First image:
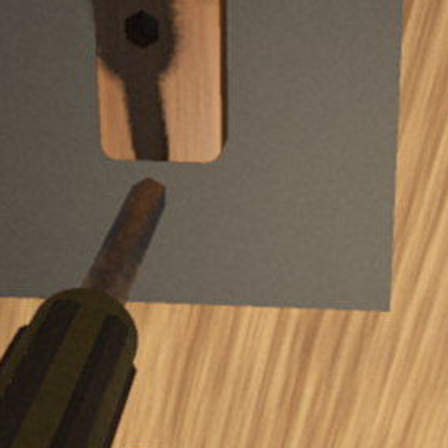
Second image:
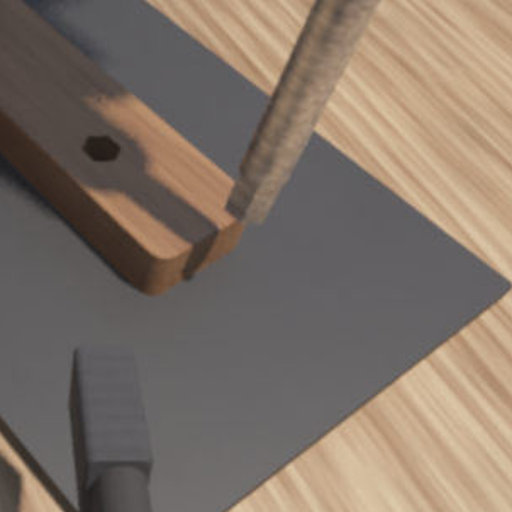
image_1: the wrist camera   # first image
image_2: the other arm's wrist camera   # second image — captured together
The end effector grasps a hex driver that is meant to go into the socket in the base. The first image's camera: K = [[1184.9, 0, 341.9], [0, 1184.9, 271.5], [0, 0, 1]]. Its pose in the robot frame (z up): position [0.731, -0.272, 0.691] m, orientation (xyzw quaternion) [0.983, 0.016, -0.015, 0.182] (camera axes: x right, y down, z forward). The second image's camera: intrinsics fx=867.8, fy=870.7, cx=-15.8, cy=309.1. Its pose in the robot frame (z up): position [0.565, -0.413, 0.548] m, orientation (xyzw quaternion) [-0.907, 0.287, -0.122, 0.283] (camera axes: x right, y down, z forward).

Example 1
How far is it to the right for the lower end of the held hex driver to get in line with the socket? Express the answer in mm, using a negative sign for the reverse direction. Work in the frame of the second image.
-31.6
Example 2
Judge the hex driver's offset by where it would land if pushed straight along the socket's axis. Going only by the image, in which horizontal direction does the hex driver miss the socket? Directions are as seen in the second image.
Rightward
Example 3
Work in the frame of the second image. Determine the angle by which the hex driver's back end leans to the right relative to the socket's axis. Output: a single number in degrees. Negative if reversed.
+2
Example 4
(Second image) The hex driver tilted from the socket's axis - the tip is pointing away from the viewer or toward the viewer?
toward
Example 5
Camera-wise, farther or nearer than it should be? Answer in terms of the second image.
Nearer
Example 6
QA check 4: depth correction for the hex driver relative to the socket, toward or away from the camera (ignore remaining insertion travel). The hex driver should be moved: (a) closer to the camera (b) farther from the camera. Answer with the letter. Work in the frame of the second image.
b
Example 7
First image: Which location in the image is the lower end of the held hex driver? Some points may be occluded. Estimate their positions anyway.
[149, 194]
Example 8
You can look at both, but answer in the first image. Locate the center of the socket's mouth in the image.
[142, 29]
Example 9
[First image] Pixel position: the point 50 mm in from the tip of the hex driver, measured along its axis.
[114, 271]
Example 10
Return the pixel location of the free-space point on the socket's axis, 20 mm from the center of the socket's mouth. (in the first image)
[124, 45]
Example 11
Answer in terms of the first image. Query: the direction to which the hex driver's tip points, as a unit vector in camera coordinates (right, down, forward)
[-0.02, -0.36, 0.93]
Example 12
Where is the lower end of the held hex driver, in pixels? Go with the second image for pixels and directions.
[244, 210]
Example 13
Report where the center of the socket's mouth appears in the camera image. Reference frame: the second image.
[101, 148]
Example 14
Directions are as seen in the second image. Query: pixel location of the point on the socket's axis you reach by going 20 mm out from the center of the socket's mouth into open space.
[117, 75]
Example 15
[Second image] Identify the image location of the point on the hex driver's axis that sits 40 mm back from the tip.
[331, 32]
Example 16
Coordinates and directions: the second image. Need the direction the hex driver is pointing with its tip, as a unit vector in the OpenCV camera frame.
[-0.10, 0.60, 0.79]
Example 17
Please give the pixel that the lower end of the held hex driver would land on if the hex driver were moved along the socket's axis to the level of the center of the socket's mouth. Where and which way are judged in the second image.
[227, 249]
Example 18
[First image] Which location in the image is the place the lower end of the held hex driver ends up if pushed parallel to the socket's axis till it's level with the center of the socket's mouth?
[158, 180]
